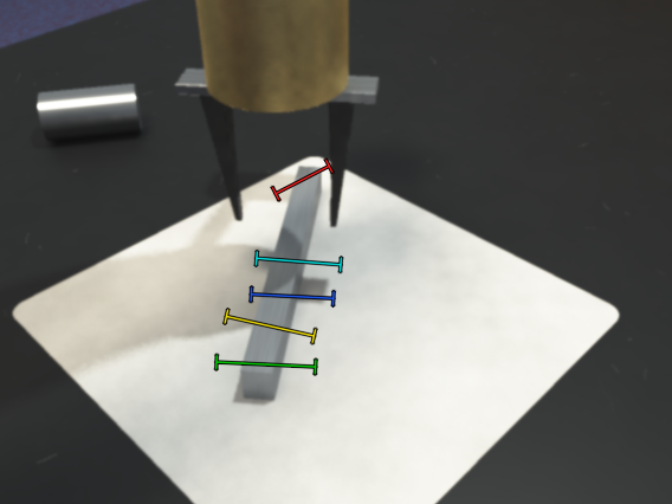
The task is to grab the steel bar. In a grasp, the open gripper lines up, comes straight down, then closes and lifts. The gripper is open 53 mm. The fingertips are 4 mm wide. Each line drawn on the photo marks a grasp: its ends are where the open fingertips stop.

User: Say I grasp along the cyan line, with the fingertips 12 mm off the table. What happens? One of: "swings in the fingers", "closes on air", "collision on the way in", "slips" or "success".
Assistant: success
